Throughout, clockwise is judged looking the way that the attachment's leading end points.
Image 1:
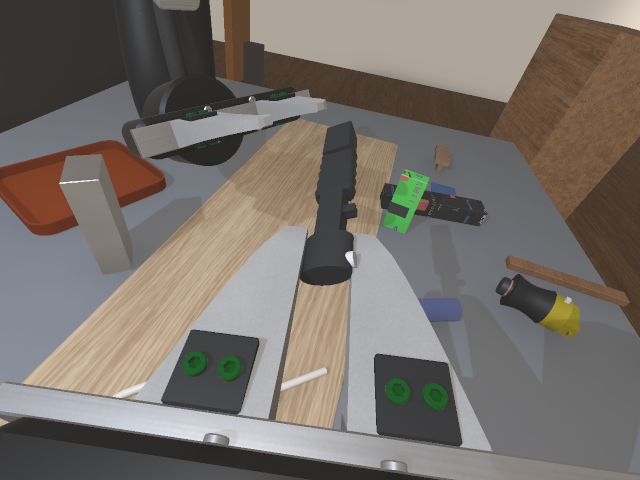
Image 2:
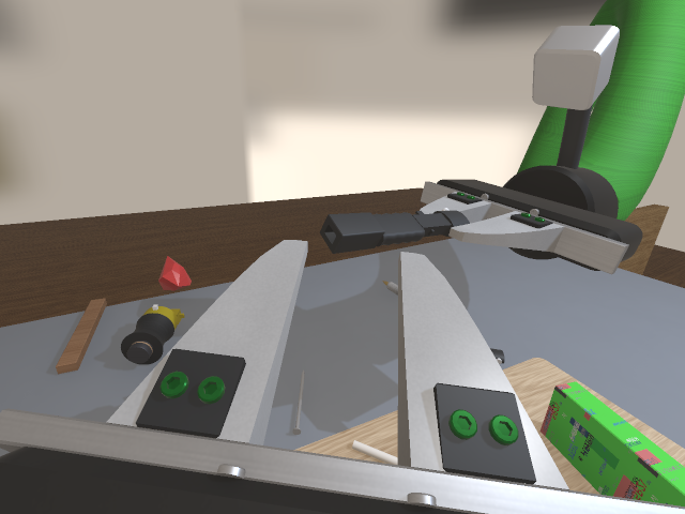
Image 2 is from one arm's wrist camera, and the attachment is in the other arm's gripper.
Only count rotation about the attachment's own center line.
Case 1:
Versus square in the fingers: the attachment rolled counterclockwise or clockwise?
Counterclockwise
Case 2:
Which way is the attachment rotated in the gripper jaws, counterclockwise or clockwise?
Counterclockwise
